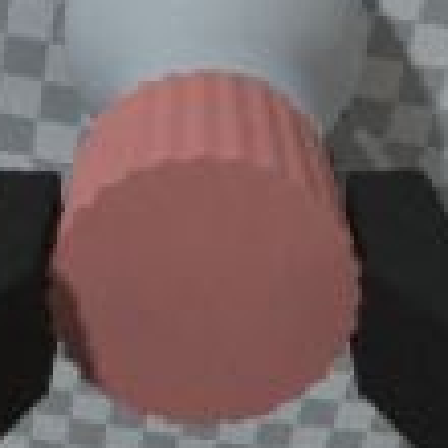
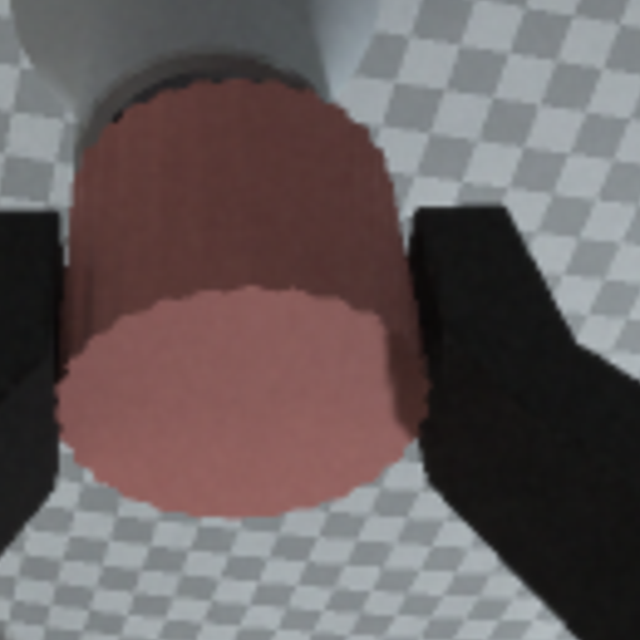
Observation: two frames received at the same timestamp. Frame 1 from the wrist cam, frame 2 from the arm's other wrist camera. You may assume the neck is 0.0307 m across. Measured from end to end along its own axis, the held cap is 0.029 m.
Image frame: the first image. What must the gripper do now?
Swing the held cap's rear end 6° away from the camera, pivoting on its leading end. Move the held cap 2 mm right. Then slide it straight on.
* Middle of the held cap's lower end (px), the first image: [201, 193]
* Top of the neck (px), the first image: [218, 166]
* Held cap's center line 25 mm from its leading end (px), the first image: [204, 282]
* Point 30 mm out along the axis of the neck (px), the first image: [221, 290]
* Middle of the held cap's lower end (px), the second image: [232, 205]
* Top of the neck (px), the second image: [208, 165]
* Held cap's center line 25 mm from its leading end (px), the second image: [241, 381]
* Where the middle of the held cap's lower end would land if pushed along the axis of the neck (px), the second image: [228, 166]
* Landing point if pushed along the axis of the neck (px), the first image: [201, 165]
